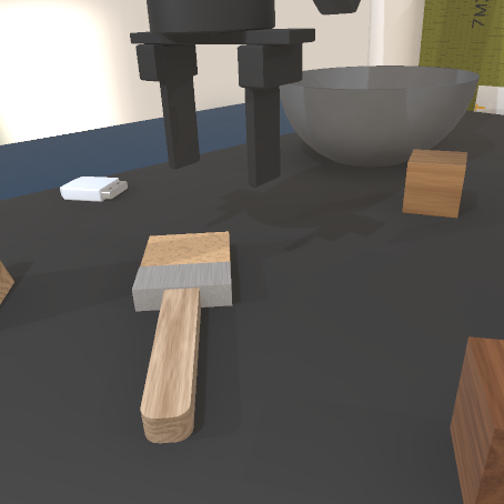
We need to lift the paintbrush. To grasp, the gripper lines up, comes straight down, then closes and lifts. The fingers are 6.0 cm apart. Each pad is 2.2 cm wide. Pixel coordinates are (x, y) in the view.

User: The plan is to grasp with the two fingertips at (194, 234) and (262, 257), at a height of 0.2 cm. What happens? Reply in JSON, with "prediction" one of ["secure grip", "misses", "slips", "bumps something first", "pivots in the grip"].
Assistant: {"prediction": "slips"}
